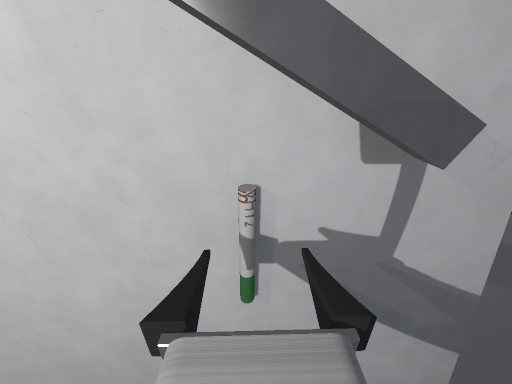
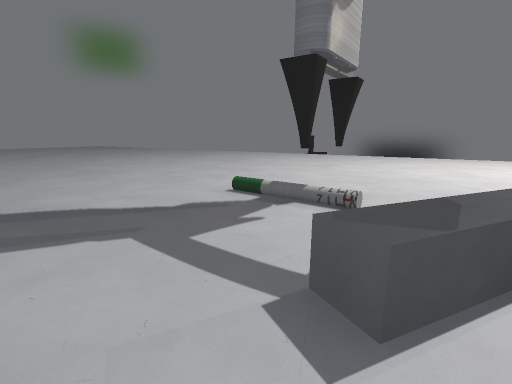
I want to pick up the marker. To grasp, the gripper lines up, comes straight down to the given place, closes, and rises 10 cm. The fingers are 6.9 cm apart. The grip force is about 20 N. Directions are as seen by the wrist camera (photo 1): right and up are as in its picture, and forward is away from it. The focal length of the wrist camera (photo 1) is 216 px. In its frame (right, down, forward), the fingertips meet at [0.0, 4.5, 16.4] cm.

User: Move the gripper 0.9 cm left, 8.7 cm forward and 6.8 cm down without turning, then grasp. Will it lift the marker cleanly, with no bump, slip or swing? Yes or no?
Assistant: Yes

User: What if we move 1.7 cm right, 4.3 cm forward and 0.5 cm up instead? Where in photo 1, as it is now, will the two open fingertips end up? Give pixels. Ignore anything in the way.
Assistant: [238, 233] and [310, 232]

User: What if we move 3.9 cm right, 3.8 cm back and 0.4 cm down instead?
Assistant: [263, 276] and [381, 273]
